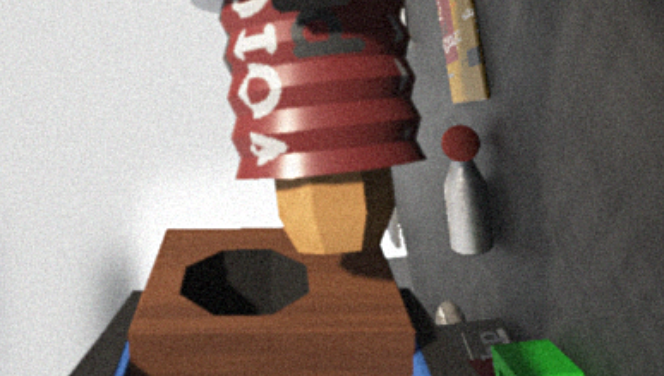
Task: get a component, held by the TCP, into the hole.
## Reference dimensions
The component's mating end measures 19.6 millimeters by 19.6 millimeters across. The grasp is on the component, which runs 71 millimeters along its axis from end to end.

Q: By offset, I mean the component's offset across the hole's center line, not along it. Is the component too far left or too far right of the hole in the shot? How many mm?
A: Right, 16.3 mm
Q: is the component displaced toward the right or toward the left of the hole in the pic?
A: toward the right
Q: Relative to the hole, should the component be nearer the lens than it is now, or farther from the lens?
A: Farther
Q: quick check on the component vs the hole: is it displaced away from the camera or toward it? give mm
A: toward the camera, 3.6 mm
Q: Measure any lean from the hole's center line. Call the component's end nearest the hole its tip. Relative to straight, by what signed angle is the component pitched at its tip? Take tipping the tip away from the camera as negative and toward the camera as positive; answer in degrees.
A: +17°
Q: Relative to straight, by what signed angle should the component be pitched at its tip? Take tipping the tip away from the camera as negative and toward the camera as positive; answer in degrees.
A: -17°
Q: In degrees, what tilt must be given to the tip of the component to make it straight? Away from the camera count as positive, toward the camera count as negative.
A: +17°
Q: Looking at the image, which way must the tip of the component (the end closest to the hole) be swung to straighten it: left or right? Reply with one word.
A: left
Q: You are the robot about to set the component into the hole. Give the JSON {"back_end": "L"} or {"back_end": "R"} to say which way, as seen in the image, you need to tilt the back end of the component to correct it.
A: {"back_end": "R"}
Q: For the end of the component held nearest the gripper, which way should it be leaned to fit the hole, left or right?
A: right
